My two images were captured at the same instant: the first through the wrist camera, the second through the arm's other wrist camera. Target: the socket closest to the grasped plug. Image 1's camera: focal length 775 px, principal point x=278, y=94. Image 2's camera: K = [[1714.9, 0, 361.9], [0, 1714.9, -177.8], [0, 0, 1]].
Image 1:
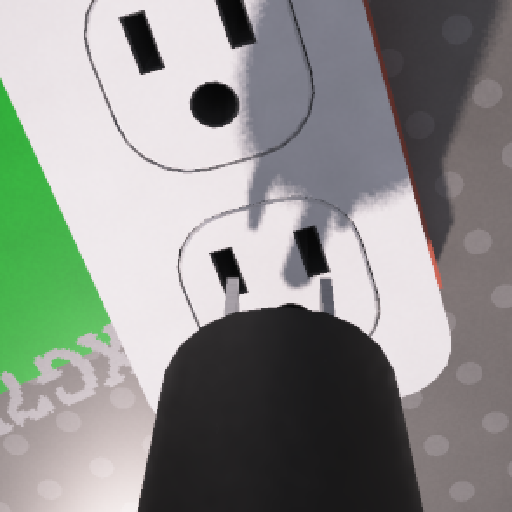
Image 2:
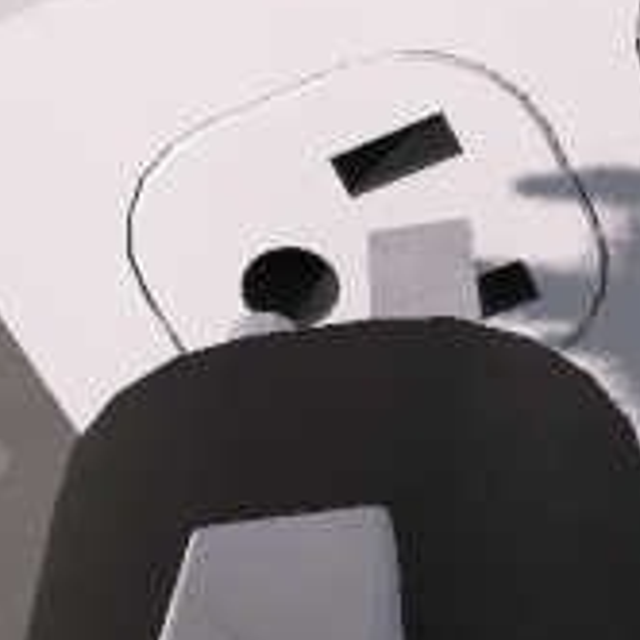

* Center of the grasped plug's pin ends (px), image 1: x=279, y=325
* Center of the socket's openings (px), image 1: x=280, y=290
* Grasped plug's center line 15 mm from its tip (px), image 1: x=279, y=402
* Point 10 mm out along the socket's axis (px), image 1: x=279, y=334
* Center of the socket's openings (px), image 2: x=368, y=256
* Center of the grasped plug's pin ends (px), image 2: x=355, y=325
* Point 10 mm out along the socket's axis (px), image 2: x=368, y=353
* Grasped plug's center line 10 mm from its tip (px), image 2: x=356, y=435
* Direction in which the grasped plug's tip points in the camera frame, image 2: [-0.01, -0.37, 0.93]
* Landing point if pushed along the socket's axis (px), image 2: x=355, y=257
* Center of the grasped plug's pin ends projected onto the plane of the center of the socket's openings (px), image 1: x=279, y=295
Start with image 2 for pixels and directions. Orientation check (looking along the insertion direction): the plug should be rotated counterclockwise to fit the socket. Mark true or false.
True
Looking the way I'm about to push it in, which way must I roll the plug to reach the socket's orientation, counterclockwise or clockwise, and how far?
Counterclockwise, 16.5°.
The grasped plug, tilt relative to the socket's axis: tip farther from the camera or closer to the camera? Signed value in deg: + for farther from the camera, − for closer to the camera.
-0.2
